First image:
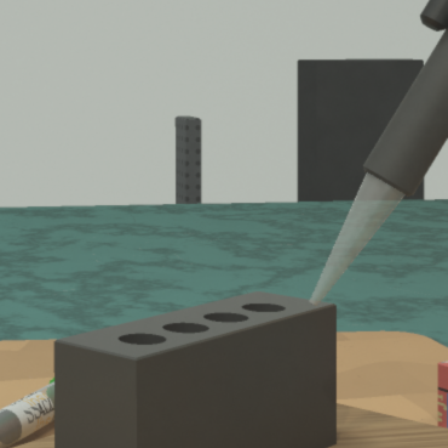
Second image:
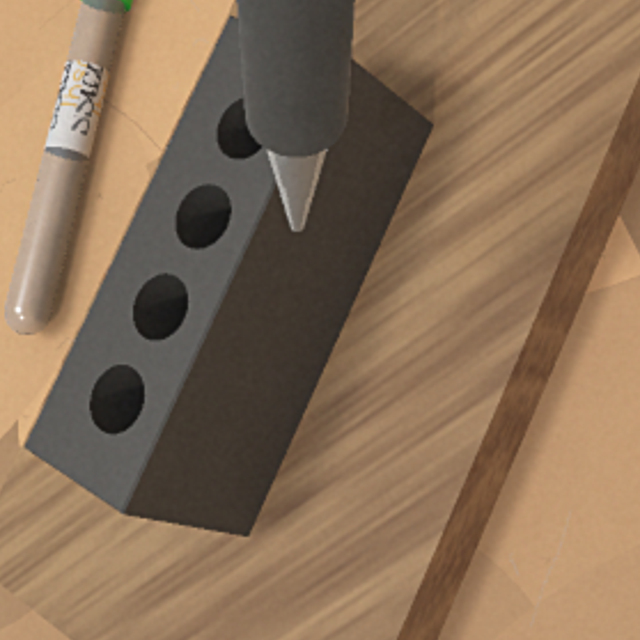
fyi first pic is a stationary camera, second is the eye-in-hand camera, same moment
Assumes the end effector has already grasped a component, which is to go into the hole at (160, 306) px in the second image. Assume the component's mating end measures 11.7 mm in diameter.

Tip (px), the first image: [312, 304]
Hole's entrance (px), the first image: [185, 327]
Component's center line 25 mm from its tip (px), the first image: [359, 227]
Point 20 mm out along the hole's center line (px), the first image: [185, 256]
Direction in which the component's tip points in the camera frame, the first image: [-0.51, 0.86, 0.05]
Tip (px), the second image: [297, 225]
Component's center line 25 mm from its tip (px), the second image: [296, 159]
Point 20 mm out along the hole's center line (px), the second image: [94, 280]
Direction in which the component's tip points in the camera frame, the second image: [0.02, 0.50, 0.87]
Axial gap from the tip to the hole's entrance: 7 mm
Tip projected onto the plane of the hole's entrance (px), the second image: [316, 236]
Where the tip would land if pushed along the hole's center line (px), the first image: [313, 328]
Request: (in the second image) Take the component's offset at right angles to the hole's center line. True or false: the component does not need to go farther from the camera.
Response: False
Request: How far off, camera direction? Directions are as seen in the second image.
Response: 26 mm too close to the camera.
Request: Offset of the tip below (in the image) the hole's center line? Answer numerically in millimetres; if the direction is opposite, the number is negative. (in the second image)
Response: -24
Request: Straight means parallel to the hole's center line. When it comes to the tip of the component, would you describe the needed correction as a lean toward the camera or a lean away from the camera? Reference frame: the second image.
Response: Toward
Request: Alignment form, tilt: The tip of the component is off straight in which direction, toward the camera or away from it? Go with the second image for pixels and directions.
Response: The tip is off straight by 24° away from the camera.
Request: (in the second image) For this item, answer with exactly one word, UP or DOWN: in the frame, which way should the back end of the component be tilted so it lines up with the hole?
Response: DOWN
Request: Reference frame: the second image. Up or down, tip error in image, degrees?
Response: Down 19°
